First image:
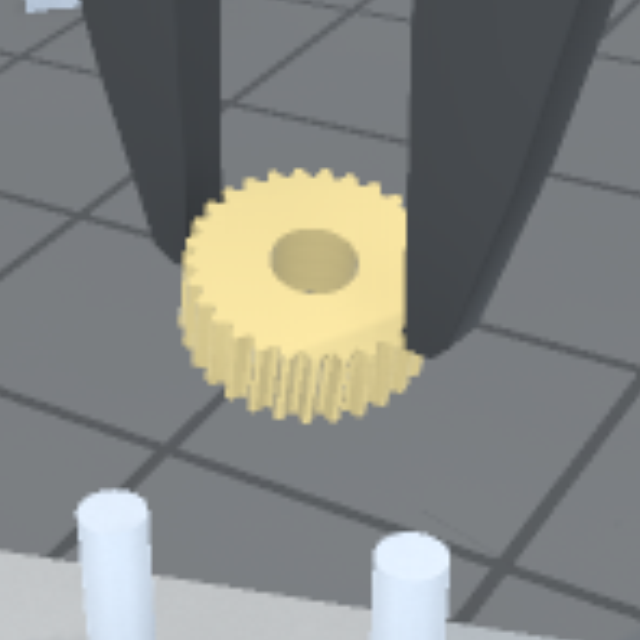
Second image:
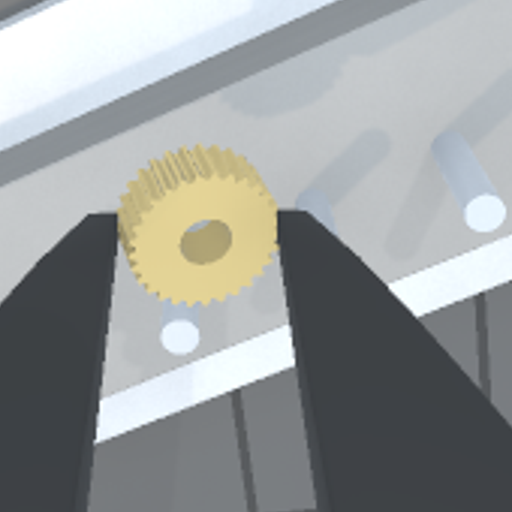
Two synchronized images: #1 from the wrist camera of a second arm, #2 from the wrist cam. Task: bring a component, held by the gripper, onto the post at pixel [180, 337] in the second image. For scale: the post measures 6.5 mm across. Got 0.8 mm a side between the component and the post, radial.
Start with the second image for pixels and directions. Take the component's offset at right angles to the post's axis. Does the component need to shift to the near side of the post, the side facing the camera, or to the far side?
far

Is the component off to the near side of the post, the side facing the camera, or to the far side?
near

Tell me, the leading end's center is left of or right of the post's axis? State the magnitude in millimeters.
1.6 mm right

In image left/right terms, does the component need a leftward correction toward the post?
Yes

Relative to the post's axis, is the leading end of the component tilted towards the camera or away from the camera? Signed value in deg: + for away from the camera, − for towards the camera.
-11

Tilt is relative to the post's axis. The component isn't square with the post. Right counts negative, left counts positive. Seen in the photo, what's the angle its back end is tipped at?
-15°

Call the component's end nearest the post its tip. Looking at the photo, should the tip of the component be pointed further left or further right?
It should be pointed further right.
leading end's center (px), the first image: (304, 323)
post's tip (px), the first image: (112, 511)
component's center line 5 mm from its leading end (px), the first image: (309, 288)
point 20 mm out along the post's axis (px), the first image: (97, 323)
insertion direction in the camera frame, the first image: [0.08, 0.81, 0.58]
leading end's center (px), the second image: (191, 210)
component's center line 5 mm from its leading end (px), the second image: (199, 228)
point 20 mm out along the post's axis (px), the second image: (179, 399)
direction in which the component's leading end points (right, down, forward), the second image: [-0.23, -0.53, 0.82]
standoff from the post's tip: 7.4 mm
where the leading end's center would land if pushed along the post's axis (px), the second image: (190, 192)
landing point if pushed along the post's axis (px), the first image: (304, 387)
